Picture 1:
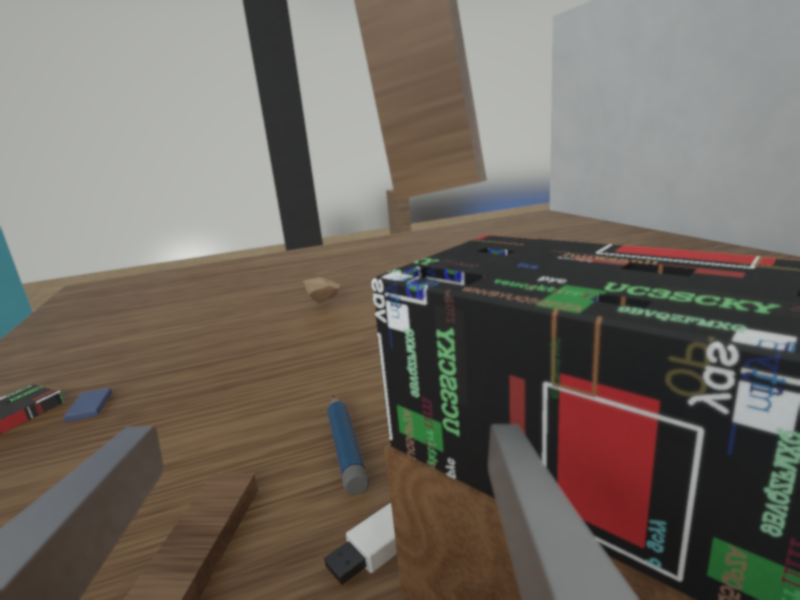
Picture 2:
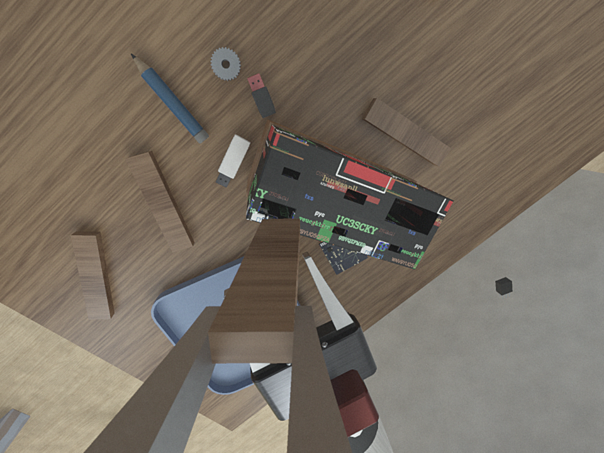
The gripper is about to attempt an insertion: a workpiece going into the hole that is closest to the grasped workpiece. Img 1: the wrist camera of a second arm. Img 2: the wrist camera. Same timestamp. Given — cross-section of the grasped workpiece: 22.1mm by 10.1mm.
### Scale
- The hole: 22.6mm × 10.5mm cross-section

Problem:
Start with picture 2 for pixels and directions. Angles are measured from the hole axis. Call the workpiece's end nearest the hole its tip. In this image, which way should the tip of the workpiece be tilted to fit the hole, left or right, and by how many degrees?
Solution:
Left, 8 degrees

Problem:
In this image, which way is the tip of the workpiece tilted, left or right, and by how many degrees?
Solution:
Right, 8 degrees

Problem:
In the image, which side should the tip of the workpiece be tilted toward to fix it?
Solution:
Left

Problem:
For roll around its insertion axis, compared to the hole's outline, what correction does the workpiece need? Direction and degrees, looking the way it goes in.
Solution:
Clockwise 21°

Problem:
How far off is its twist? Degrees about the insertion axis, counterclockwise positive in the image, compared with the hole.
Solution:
+21

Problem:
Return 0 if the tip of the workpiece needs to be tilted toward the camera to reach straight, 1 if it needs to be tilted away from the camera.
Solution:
0

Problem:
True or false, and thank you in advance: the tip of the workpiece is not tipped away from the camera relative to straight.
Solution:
False

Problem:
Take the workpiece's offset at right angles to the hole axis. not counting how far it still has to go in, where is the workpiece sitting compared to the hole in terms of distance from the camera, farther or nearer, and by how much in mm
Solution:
farther, 2 mm

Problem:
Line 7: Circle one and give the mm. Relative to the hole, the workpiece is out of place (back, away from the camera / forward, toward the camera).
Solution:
Back, away from the camera, 2 mm

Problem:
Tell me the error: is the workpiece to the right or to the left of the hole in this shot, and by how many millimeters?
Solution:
To the right, 1 millimeter

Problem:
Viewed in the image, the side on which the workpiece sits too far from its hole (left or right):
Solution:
Right

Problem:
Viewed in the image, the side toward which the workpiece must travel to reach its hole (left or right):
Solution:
Left
